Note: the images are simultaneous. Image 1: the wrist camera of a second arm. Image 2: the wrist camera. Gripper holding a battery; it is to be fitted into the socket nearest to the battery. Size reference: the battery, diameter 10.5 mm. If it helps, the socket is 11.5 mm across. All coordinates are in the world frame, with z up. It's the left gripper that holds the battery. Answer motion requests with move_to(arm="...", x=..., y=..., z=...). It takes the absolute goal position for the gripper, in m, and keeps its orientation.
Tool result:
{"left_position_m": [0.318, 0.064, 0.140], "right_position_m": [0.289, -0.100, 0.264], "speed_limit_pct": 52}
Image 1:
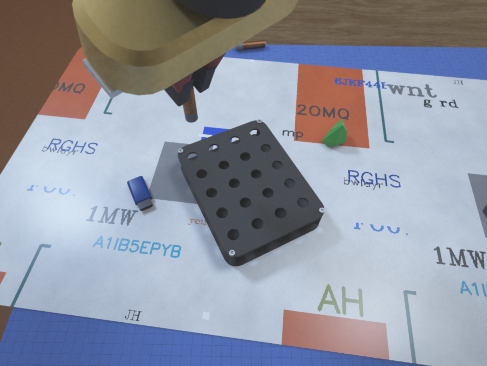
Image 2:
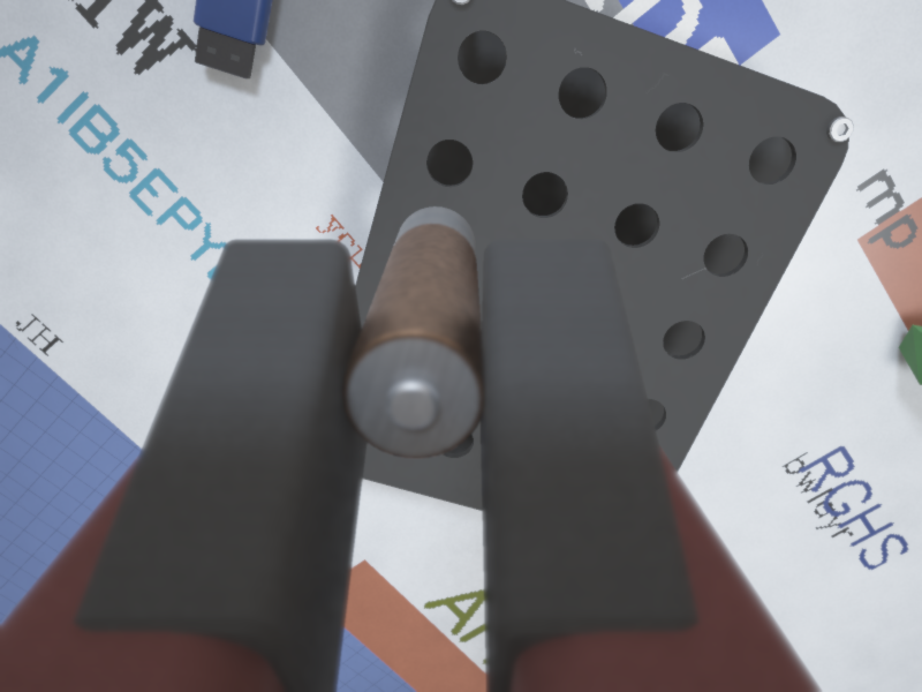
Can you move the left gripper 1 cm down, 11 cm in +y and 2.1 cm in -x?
move_to(arm="left", x=0.297, y=0.174, z=0.130)

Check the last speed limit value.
52%
